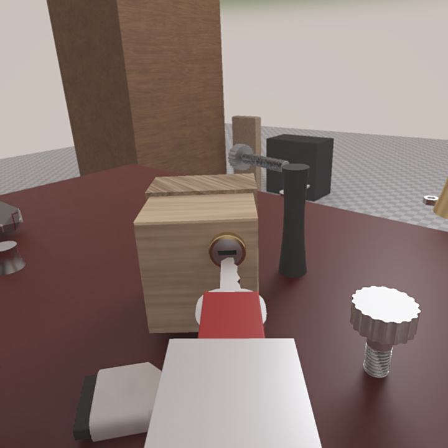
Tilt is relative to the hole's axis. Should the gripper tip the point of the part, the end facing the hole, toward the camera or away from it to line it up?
Away from it
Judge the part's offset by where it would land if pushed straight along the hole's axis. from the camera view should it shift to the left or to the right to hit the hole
to the left
